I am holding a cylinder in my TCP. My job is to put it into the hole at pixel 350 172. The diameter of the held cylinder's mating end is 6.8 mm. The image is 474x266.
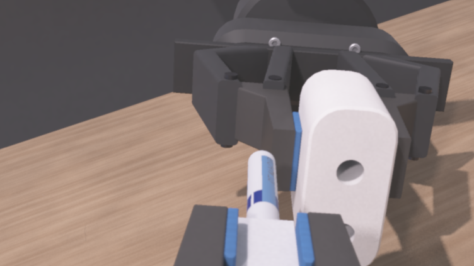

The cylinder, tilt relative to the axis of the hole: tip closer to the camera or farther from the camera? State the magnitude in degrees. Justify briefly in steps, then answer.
If it were straight, the cylinder would be seen about 24° from end-on
It's seen about 24° from end-on
Its back end leans 24 - 24 = 0°
Answer: 0 deg
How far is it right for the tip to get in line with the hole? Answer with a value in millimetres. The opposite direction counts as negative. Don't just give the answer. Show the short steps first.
Tip at (261, 161), hole at (350, 172)
Gap along the axis ≈ 4.2 mm
Pushed straight in, it lands at (261, 155)
Its miss has a component of 84.2 px left
Scale that way ≈ 3.86 px/mm
Offset = 84.2 / 3.86 = 21.8 mm
Answer: 21.8
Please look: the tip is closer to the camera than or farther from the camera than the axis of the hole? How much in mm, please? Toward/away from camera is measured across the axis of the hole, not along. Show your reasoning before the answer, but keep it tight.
Tip at (261, 161), hole at (350, 172)
Gap along the axis ≈ 4.2 mm
Pushed straight in, it lands at (261, 155)
Its miss has a component of 32.8 px closer to the camera
Scale that way ≈ 3.49 px/mm
Offset = 32.8 / 3.49 = 9.4 mm
Answer: 9.4 mm closer
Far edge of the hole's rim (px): (352, 185)
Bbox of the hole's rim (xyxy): [336, 159, 364, 185]
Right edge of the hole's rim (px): (364, 170)
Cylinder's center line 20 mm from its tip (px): (262, 199)
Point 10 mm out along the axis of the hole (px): (356, 190)
